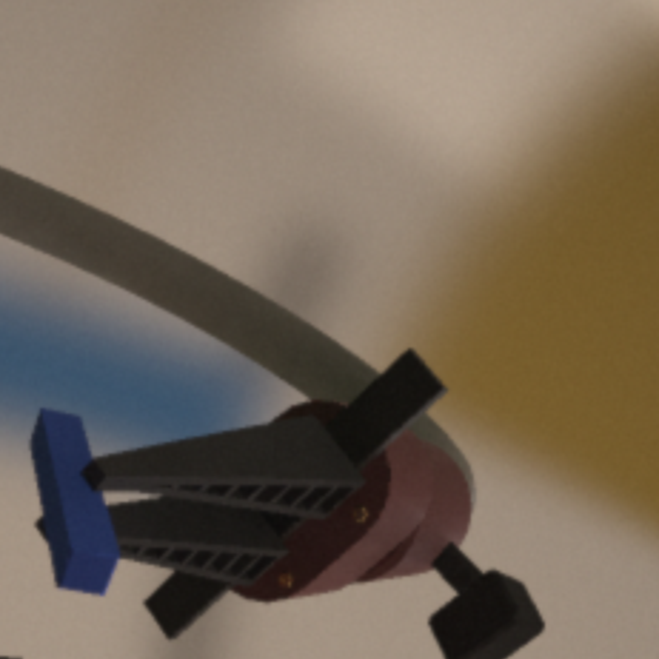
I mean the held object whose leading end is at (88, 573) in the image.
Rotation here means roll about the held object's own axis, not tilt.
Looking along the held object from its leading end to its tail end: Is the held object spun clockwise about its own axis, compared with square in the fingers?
no
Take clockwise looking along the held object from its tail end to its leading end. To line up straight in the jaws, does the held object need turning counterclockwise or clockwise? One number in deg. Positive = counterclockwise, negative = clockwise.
+18.6
